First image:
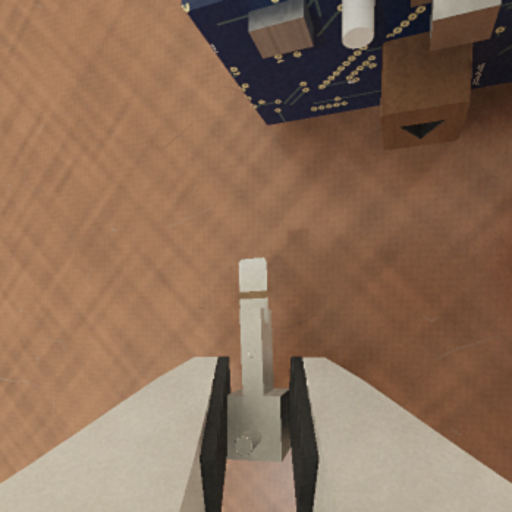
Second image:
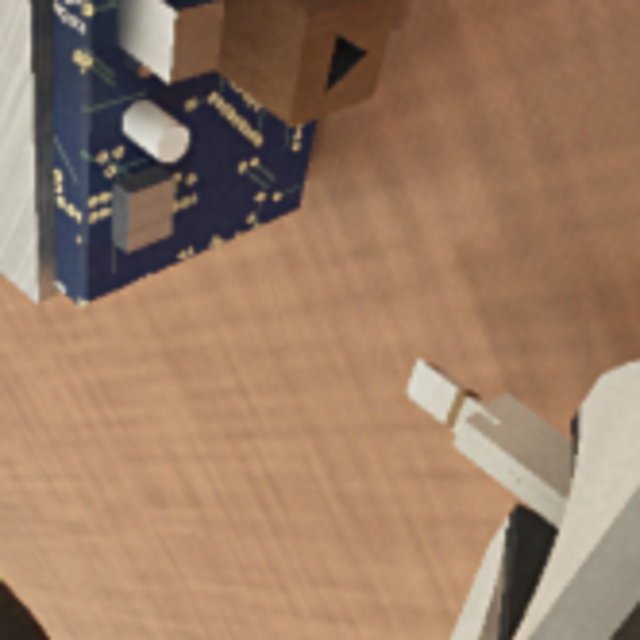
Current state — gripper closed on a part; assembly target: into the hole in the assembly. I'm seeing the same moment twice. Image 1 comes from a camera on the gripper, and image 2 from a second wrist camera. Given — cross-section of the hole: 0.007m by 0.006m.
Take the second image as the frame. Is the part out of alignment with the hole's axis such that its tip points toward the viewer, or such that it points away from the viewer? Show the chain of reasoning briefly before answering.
If it were straight, the part would be seen about 71° from end-on
It's seen about 68° from end-on
Its tail end leans 71 - 68 = 3° toward the viewer, so its tip points away from the viewer
Final answer: Away
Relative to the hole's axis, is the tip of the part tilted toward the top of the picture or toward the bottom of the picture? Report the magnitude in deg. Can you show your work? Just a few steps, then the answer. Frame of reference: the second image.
Tip at [419, 371]
20 mm back along its center line: [538, 463]
If it were straight, that would be at [539, 465]
The difference has a component of 2.2 px toward the top of the picture
At about 7.99 px/mm, that's 2.2 / 7.99 = 0.3 mm
Its tail end leans asin(0.3 / 20) = 1° that way, so its tip points toward the bottom of the picture
Final answer: 1° down
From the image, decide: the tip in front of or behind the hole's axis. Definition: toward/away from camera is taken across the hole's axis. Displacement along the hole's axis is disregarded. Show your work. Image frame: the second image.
The second image: tip at [419, 371], hole at [343, 60]
The first image: tip at [254, 259], hole at [421, 128]
Let g be the gap along the axis, d the offset away from the second image's camera, and s the offset downward in the second image
s ≈ 24.2 mm
In the second image it looks 27.6 mm out along the axis: 0.85 g + 0.52 d - 0.06 s = 27.6
In the first image it looks -31.9 mm across the axis (right is positive): -0.67 d - 0.74 s = -31.9
Solving: g = 21.4 mm, d = 20.9 mm
Final answer: Behind
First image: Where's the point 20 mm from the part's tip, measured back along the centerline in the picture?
[257, 354]
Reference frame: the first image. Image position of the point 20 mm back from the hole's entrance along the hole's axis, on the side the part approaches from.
[417, 243]
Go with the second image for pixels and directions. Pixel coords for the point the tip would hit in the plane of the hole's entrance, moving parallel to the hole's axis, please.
[298, 277]
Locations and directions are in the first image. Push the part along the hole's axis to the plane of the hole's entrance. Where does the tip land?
[254, 154]
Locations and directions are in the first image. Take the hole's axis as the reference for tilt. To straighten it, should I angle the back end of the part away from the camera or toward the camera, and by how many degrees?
Away from the camera, 3 degrees
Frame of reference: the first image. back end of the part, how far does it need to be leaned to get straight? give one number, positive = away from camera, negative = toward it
+3°
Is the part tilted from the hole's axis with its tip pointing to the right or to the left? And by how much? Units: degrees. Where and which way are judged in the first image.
2° left
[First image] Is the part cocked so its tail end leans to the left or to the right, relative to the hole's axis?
Right
